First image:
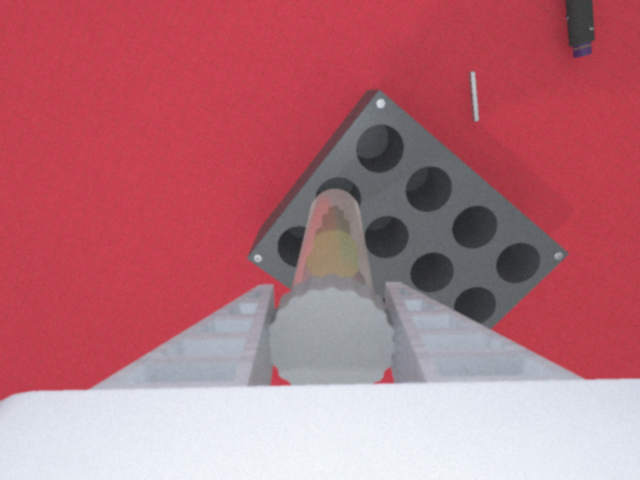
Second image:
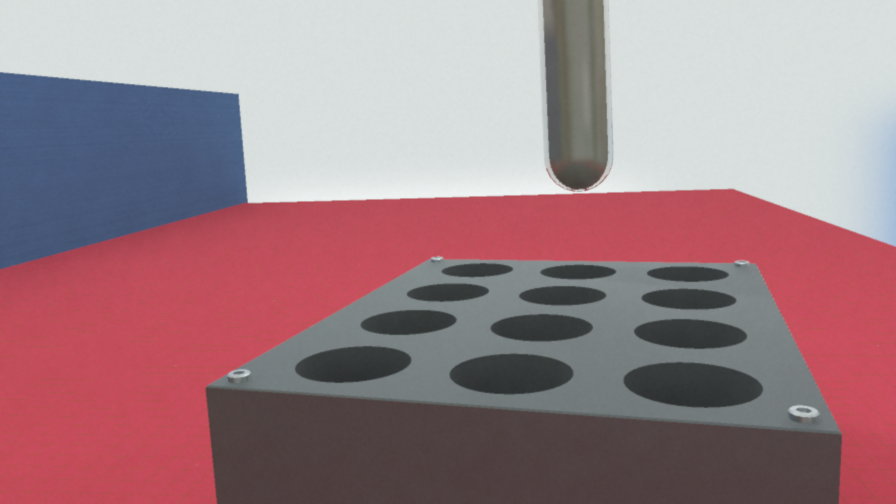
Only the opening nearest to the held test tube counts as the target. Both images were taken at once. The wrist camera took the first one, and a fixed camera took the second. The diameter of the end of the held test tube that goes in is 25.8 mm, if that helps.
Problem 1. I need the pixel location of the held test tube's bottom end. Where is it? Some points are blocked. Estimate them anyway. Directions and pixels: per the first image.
(335, 207)

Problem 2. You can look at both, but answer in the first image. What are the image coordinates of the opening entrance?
(338, 200)

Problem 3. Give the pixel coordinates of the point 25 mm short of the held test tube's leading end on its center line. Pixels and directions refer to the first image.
(334, 220)

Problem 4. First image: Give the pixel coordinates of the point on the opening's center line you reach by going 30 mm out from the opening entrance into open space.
(340, 213)

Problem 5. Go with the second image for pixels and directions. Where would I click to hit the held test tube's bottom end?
(579, 191)

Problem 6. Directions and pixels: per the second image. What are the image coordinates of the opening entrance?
(577, 271)

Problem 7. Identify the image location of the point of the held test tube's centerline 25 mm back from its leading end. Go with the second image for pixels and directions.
(577, 124)

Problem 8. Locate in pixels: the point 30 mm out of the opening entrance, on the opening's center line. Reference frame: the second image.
(576, 192)

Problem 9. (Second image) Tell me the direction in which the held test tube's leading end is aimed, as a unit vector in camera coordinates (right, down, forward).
[0.06, 0.99, 0.13]

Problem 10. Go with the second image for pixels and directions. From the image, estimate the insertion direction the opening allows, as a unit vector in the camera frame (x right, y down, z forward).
[0.04, 0.99, 0.17]

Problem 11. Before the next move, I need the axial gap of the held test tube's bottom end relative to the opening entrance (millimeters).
29.9 mm

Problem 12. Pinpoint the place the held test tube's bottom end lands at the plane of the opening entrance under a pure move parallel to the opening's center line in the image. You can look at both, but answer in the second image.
(580, 269)

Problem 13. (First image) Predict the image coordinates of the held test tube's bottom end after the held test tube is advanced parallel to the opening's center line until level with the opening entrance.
(333, 195)

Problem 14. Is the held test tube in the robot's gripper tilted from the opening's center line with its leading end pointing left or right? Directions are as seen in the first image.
Right

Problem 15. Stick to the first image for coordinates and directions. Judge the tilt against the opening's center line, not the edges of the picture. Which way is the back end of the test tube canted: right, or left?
It's canted left.

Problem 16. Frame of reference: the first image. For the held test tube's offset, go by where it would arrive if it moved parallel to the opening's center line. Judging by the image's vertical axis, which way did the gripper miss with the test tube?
Up

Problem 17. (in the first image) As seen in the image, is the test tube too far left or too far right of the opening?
Too far left

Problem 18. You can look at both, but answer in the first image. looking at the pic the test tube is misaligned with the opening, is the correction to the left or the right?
to the right

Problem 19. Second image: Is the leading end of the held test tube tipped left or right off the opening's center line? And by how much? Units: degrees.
Right, 1 degree
